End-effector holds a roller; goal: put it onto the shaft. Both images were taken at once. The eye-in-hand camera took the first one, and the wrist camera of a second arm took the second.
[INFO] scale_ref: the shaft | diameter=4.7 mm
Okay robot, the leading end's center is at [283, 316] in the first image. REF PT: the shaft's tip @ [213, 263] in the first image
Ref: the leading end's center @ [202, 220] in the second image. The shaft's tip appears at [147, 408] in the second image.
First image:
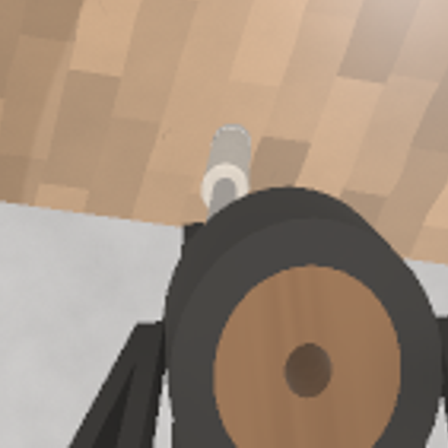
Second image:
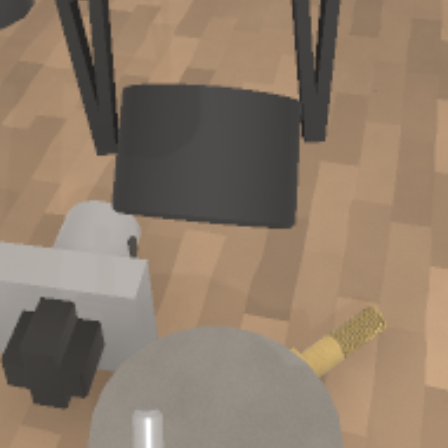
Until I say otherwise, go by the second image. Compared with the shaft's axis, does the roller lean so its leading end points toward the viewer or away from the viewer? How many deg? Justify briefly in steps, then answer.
If it were straight, the roller would be seen about 89° from end-on
It's seen about 89° from end-on
Its rear end leans 89 - 89 = 0°
Answer: 0°

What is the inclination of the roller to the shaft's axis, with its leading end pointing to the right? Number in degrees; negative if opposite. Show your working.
Leading end at [202, 220]
20 mm back along its center line: [210, 98]
If it were straight, that would be at [197, 98]
The difference has a component of 13.5 px to the right
At about 5.93 px/mm, that's 13.5 / 5.93 = 2.3 mm
Its rear end leans asin(2.3 / 20) = 7° that way, so its leading end points to the left
Answer: -7

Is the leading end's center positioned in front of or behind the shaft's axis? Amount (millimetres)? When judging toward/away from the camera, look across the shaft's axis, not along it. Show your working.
The second image: leading end at [202, 220], shaft at [147, 408]
The first image: leading end at [283, 316], shaft at [213, 263]
Let g be the gap along the axis, d the offset away from the second image's camera, and s the offset to the right in the second image
s ≈ 9.8 mm
In the second image it looks 27.7 mm out along the axis: 0.98 g + 0.21 d - 0.01 s = 27.7
In the first image it looks 4.6 mm out along the axis: 0.23 g - 0.95 d - 0.23 s = 4.6
Solving: g = 28.4 mm, d = -0.3 mm
Answer: In front, 0.3 mm
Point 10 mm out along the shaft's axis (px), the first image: [210, 281]
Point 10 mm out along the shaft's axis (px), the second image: [145, 341]
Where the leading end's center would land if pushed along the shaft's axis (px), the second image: [209, 408]
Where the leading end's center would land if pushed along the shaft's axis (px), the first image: [279, 259]
